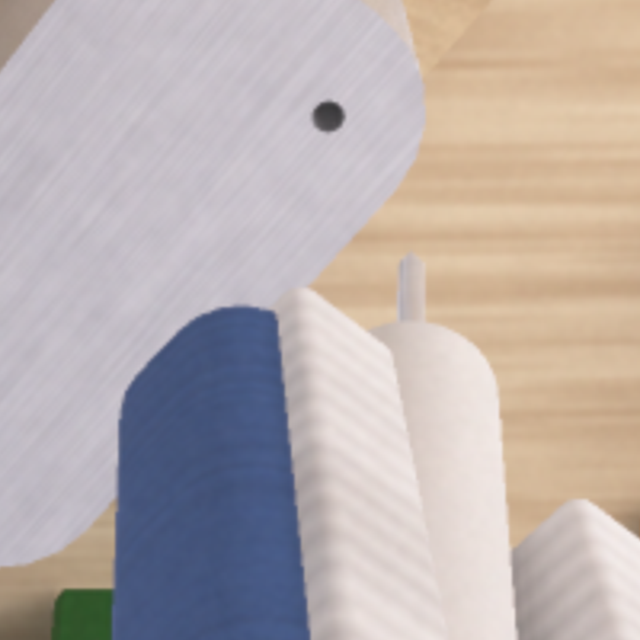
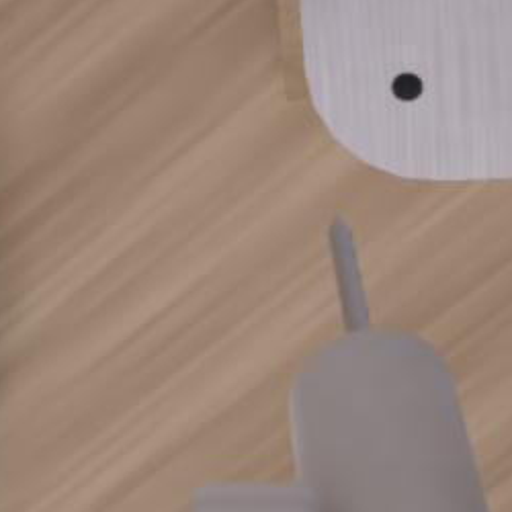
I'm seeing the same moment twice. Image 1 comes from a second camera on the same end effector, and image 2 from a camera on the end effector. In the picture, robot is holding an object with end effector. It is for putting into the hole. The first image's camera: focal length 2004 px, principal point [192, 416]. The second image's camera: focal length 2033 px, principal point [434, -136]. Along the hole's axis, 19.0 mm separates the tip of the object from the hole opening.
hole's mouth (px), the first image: [328, 116]
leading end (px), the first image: [411, 253]
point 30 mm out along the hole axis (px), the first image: [355, 299]
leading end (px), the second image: [336, 216]
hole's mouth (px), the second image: [407, 87]
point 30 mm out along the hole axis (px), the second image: [404, 276]
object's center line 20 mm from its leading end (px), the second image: [365, 367]
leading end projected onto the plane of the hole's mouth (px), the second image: [345, 103]
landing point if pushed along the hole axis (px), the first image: [388, 143]
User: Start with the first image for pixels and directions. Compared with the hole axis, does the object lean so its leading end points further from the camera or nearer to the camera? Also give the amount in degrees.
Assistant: 6° further
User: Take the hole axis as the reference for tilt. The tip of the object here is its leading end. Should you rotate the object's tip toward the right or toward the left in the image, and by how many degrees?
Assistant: Toward the left, 5°
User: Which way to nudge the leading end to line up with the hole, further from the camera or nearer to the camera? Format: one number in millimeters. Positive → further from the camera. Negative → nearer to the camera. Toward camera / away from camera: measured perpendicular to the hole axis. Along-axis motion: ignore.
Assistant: -3
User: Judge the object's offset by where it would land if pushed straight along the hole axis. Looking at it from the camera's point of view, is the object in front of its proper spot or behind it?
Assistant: behind
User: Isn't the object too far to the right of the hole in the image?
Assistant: Yes
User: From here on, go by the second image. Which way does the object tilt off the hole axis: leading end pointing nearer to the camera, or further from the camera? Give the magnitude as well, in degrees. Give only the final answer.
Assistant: 0°
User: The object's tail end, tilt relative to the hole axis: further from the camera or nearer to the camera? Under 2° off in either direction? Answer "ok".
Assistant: ok
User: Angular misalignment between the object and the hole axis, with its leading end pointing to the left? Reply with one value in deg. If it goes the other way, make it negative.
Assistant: 8
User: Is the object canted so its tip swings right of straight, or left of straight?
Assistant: Left
